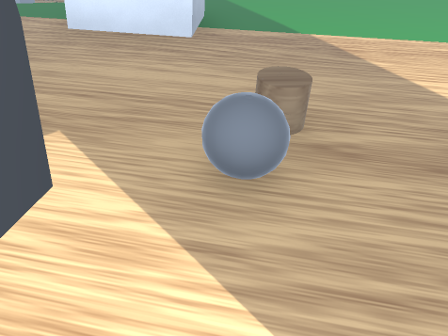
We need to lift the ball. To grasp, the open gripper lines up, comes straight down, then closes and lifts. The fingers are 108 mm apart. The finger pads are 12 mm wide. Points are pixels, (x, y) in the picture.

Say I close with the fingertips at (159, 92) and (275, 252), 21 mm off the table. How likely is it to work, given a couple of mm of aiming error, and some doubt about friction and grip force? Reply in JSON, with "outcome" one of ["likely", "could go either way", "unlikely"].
{"outcome": "unlikely"}
